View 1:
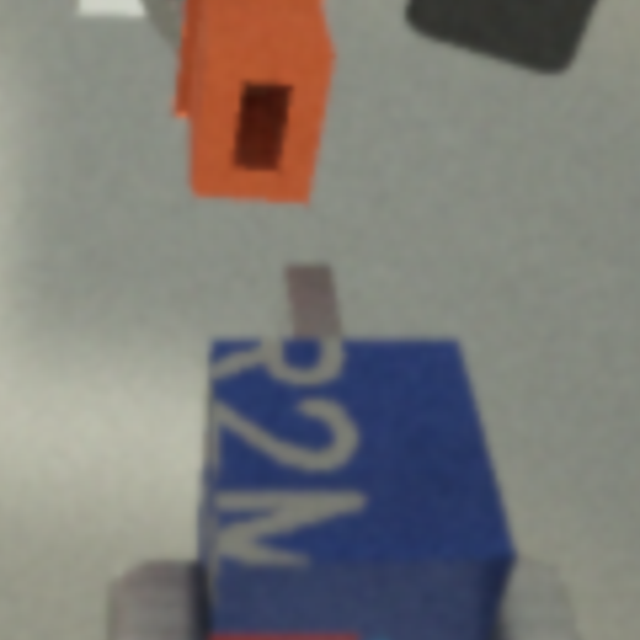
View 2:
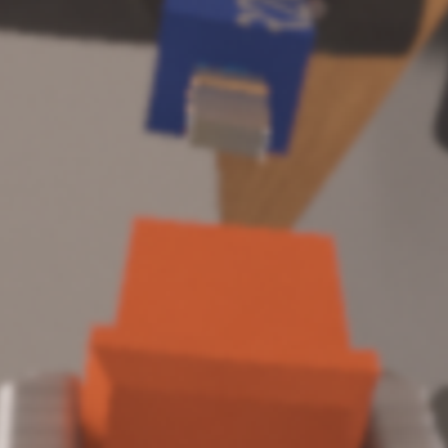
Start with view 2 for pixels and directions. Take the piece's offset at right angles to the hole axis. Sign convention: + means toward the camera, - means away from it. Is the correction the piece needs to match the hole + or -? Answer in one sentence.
The correction is -.
